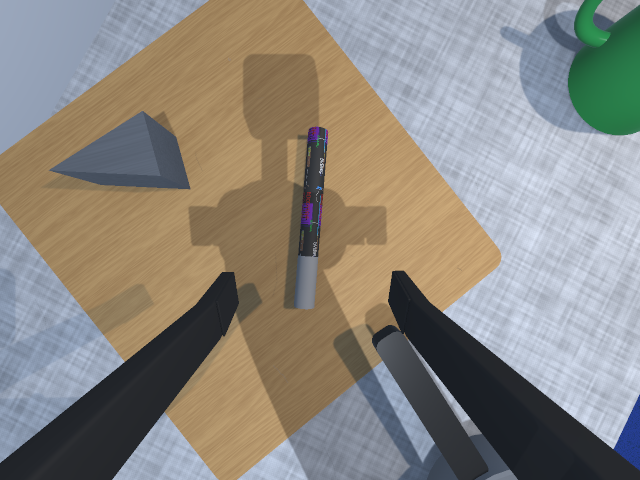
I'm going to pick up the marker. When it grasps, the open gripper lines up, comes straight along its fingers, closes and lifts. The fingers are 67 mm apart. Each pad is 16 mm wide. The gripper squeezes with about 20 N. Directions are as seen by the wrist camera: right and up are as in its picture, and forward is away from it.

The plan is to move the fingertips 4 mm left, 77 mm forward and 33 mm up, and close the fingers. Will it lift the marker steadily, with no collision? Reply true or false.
false
